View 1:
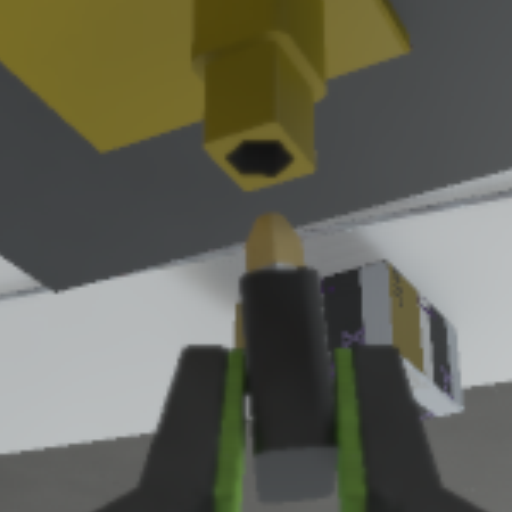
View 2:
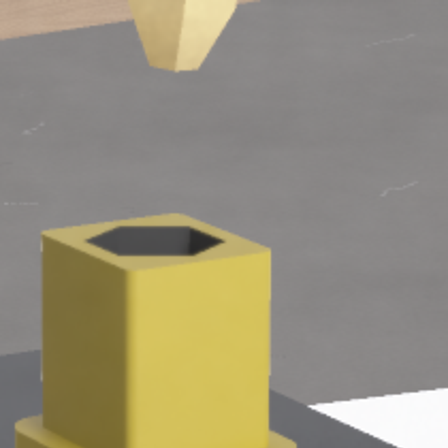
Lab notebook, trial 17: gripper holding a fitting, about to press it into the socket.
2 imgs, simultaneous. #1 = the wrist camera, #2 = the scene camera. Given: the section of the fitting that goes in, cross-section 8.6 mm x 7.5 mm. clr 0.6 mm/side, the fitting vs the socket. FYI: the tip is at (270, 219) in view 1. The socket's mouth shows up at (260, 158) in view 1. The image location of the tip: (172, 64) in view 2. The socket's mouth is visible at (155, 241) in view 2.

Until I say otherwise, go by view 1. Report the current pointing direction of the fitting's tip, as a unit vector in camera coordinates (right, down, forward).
[-0.10, -0.91, 0.40]

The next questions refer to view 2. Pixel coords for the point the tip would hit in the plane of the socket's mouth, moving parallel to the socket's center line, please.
(171, 231)

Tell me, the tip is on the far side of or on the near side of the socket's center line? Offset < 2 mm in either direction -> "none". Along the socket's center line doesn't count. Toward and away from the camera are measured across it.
Far side

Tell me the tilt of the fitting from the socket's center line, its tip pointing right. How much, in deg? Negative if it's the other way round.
-5

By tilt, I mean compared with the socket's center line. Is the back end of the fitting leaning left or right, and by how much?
Right, 5°

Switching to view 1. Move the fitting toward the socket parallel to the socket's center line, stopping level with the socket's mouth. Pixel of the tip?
(269, 146)

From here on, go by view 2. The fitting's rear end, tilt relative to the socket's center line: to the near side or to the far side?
Near side

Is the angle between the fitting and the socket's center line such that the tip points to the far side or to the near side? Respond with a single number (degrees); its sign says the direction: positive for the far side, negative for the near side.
+3

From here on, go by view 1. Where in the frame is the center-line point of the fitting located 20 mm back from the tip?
(284, 359)

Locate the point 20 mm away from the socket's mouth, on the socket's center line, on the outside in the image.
(260, 283)

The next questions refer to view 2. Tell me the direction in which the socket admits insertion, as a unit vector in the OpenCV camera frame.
[-0.01, 0.94, 0.33]

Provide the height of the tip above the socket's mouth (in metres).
0.0119

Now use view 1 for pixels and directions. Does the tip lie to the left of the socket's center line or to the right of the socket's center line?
Right

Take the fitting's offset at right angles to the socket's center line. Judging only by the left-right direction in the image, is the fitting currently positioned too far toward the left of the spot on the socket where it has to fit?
No
